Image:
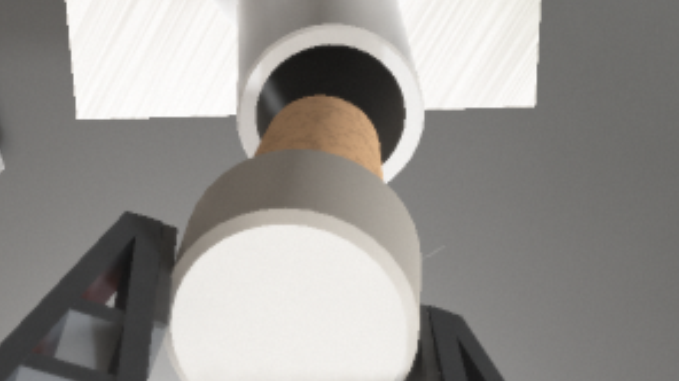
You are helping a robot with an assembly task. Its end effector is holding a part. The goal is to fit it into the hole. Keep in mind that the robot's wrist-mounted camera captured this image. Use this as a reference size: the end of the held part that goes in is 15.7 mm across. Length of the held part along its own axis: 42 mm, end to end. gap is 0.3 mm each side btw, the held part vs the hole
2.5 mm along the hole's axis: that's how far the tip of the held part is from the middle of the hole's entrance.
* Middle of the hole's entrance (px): [330, 116]
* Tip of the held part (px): [321, 151]
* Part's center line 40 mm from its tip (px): [290, 322]
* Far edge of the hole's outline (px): [338, 185]
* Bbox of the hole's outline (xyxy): [255, 44, 405, 185]
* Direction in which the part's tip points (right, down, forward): [0.07, -0.48, 0.87]
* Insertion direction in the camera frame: [-0.04, -0.50, 0.86]
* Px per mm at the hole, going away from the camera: 8.7
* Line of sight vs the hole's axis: 21.8°
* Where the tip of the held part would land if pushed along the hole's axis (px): [320, 141]
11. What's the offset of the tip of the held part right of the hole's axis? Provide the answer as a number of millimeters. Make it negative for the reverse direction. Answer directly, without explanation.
-1.4
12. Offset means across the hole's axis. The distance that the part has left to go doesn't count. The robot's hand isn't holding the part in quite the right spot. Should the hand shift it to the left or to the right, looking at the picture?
It should shift it to the right.
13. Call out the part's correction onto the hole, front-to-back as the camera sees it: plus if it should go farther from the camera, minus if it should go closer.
-2.8 mm
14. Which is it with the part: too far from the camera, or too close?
Too far from the camera, 2.8 mm.
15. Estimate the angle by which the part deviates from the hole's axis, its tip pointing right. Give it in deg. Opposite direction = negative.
5.9
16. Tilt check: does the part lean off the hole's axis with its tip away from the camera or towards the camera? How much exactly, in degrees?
Away, 2.1°
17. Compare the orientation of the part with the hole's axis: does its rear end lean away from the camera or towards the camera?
Towards
